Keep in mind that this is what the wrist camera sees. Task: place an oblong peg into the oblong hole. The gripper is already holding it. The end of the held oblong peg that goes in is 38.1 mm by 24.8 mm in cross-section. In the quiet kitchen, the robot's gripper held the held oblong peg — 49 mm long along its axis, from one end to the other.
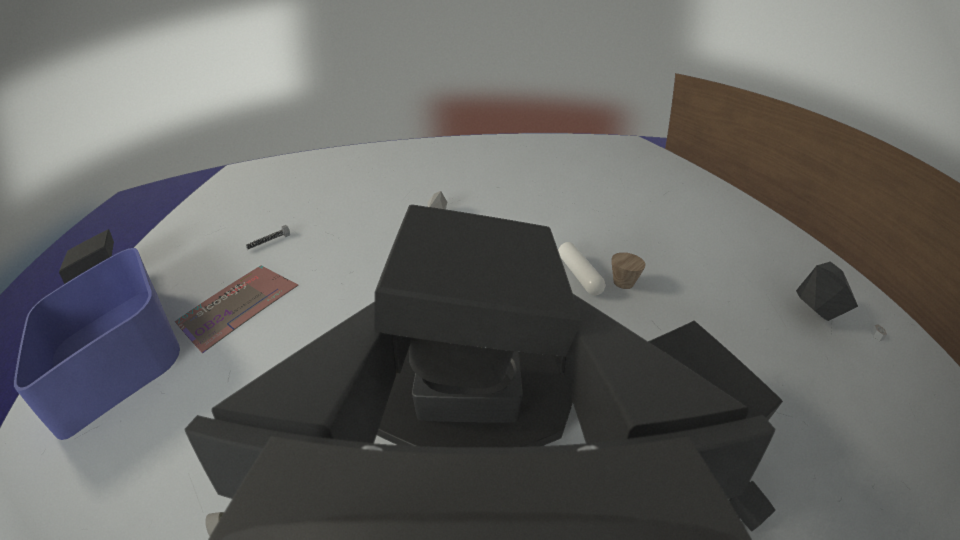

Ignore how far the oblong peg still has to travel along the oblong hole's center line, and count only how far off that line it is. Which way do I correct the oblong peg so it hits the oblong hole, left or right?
right
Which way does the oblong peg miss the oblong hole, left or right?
left
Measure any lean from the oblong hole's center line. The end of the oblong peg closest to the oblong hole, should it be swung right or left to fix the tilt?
It should be swung right.
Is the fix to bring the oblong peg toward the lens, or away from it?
Away from the lens, 8.7 mm.
